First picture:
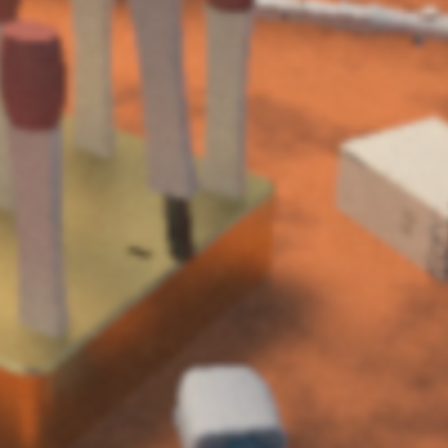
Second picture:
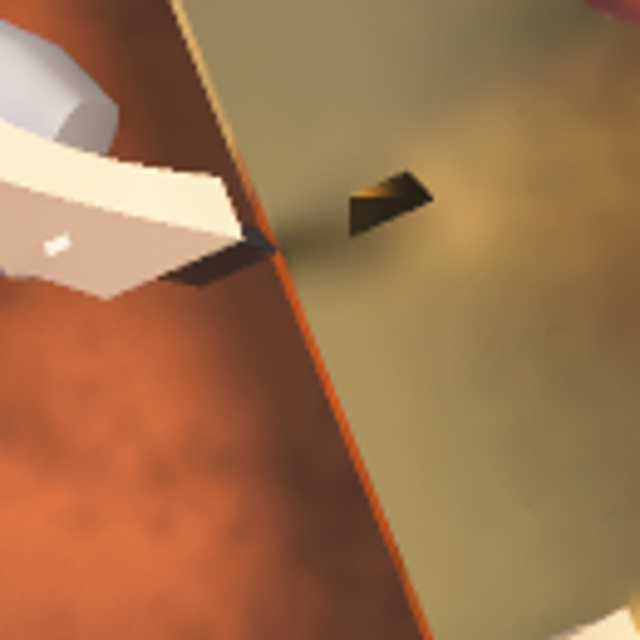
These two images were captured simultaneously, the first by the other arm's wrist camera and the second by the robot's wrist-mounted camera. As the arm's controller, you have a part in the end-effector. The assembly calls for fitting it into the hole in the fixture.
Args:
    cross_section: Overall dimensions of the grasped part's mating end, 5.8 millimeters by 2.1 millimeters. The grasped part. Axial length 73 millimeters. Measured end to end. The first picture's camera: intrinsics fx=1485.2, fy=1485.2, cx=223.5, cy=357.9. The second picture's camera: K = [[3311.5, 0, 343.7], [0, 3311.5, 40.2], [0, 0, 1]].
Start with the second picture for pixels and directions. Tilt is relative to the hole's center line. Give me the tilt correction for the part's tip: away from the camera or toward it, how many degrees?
Toward the camera, 3°
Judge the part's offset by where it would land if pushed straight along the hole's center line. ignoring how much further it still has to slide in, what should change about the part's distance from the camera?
make it closer
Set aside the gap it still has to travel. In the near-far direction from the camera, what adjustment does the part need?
Move it nearer the camera.
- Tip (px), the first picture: [180, 260]
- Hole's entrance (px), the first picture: [140, 252]
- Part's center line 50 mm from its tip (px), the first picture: [156, 18]
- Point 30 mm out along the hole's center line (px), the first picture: [140, 115]
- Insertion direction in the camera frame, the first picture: [-0.03, 0.82, 0.58]
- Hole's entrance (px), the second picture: [385, 201]
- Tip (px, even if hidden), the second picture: [241, 256]
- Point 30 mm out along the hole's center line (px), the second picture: [215, 200]
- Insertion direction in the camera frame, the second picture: [0.33, 0.05, 0.94]
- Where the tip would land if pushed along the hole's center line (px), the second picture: [251, 255]
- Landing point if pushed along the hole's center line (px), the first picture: [180, 268]
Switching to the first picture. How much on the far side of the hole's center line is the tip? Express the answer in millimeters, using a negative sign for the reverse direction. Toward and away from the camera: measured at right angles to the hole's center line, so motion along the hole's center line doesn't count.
-5.7
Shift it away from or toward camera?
Away
